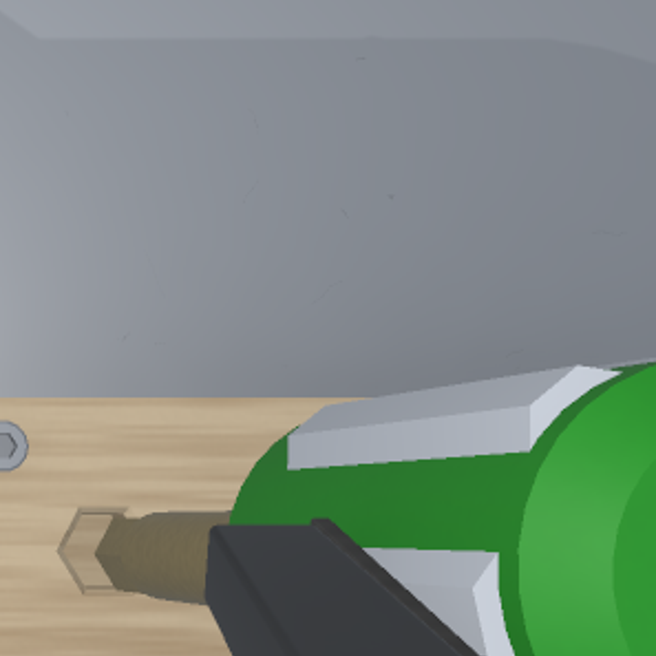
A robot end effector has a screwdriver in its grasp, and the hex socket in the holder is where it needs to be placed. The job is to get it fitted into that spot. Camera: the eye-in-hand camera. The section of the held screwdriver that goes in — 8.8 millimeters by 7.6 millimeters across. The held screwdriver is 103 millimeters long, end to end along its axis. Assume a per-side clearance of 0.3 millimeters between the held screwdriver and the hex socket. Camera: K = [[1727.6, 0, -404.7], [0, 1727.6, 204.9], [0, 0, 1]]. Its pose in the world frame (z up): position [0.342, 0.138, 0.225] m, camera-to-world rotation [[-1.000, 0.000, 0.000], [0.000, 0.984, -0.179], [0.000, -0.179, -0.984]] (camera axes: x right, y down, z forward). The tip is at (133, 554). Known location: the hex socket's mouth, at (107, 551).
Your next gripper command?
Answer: It's lined up and straight, so slide it straight in.
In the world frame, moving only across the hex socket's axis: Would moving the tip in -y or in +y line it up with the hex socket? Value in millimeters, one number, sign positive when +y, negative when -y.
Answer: -0.1
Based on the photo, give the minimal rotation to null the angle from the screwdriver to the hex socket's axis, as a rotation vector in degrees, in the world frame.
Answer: [0, 0, 0]
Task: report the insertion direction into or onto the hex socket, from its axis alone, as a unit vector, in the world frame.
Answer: [0.00, 0.00, -1.00]
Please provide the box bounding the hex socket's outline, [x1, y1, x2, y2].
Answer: [67, 514, 146, 588]
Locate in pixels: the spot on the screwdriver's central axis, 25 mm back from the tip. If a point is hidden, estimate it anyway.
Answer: (216, 558)
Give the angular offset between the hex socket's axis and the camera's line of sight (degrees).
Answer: 16
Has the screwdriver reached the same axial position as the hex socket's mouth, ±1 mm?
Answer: no
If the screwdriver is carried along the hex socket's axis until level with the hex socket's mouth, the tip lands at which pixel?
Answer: (108, 552)
